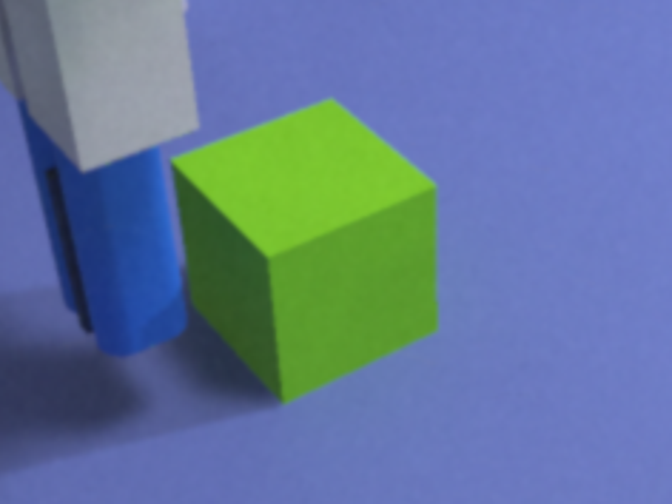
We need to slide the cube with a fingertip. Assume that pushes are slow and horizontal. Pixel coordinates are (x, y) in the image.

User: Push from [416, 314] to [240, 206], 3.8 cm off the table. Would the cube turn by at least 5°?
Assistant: Yes.
